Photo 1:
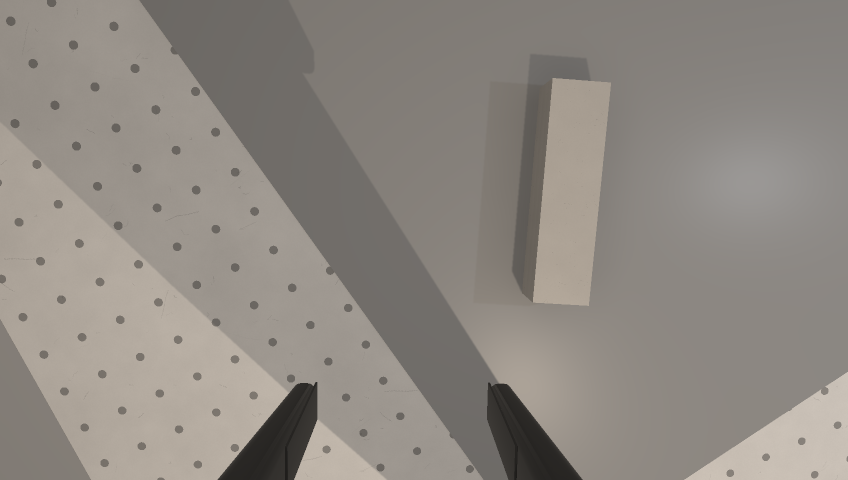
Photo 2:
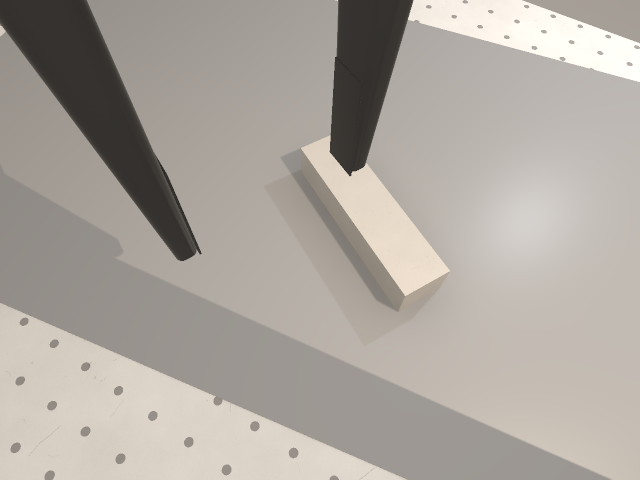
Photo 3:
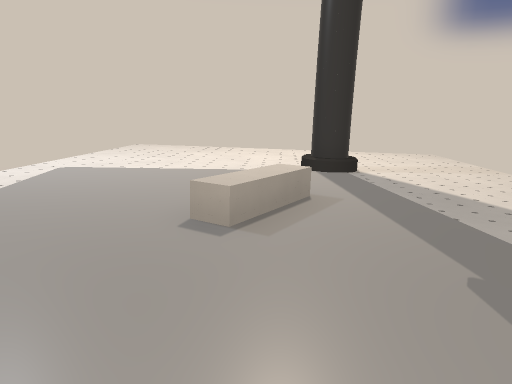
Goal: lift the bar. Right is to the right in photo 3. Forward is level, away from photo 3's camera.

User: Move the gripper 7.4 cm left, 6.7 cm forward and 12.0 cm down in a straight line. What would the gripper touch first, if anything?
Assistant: Nothing
